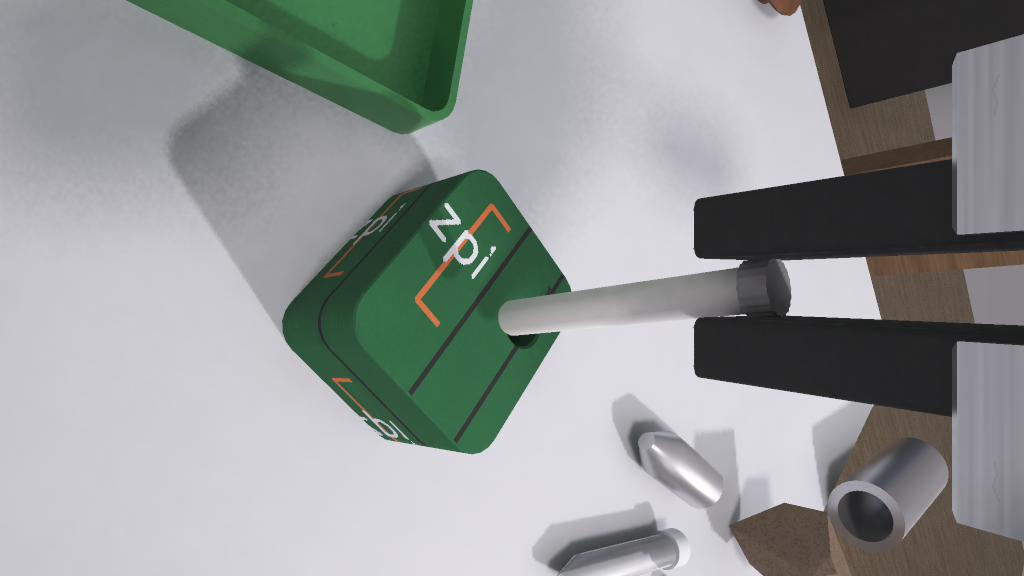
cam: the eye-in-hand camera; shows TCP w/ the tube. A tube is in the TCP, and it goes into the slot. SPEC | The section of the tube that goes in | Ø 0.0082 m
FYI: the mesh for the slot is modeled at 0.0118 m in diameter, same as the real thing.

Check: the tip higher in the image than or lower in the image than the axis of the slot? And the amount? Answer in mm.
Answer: Higher, 1.5 mm

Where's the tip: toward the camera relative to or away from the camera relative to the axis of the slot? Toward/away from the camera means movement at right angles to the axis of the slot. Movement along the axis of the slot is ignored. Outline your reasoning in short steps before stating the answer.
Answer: Tip at (509, 318), slot at (523, 323)
Gap along the axis ≈ 11.4 mm
Pushed straight in, it lands at (477, 320)
Its miss has a component of 45.9 px toward the camera
Scale that way ≈ 2.91 px/mm
Offset = 45.9 / 2.91 = 15.8 mm
Answer: Toward

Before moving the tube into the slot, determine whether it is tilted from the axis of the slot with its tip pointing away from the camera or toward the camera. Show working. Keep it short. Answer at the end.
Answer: If it were straight, the tube would be seen about 43° from end-on
It's seen about 46° from end-on
Its tail end leans 46 - 43 = 3° away from the camera, so its tip points toward the camera
Answer: Toward

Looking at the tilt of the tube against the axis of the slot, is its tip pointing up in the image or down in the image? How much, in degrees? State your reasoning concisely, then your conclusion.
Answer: Tip at (509, 318)
50 mm back along its center line: (707, 294)
If it were straight, that would be at (703, 306)
The difference has a component of 11.8 px up in the image
At about 5.61 px/mm, that's 11.8 / 5.61 = 2.1 mm
Its tail end leans asin(2.1 / 50) = 2° that way, so its tip points down in the image
Answer: Down, 2 deg

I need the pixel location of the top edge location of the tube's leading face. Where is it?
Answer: (508, 302)

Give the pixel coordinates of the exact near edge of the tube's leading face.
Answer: (498, 318)

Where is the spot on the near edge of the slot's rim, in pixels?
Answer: (507, 324)

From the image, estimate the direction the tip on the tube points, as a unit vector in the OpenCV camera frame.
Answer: [-0.71, 0.12, 0.69]

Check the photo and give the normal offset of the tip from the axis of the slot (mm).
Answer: 15.8 mm
